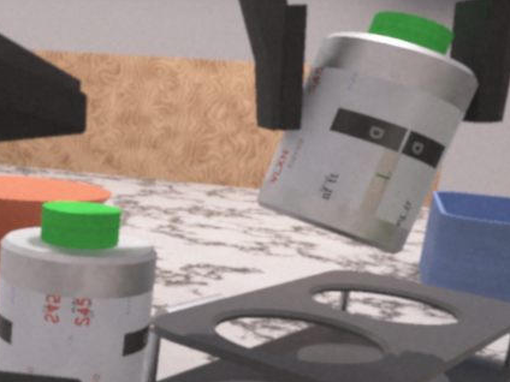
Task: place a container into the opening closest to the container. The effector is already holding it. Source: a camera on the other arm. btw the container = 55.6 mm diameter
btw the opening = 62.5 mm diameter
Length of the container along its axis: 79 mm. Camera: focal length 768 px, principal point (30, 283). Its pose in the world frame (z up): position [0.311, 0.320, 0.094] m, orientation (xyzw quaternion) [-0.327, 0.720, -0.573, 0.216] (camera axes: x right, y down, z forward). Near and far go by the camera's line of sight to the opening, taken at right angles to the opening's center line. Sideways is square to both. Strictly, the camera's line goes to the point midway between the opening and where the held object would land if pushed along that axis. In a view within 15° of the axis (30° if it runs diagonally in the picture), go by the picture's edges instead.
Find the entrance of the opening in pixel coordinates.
(297, 333)
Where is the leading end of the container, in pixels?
(324, 229)
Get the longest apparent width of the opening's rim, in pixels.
171 px
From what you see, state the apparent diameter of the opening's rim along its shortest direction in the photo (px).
44 px
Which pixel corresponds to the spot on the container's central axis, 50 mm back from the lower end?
(379, 103)
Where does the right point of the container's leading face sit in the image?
(393, 254)
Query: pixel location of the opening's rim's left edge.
(216, 319)
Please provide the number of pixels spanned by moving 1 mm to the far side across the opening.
0.7
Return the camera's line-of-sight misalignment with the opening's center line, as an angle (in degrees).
74°
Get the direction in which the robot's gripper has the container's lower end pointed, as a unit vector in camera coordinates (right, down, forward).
[-0.33, 0.92, 0.20]
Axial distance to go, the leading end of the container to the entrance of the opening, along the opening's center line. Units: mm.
40 mm
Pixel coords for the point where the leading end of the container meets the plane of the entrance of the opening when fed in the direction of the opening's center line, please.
(308, 329)
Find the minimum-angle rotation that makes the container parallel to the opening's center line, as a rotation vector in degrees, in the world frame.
[-13, 9, 0]
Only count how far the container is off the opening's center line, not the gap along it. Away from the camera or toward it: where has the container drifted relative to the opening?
Away from it
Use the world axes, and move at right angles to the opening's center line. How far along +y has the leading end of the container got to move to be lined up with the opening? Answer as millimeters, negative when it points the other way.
8
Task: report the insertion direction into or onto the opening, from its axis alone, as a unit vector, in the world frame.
[0.00, 0.00, -1.00]
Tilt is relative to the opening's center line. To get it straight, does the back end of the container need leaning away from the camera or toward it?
Toward the camera
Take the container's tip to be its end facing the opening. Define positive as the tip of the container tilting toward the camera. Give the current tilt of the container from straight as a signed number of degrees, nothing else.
8
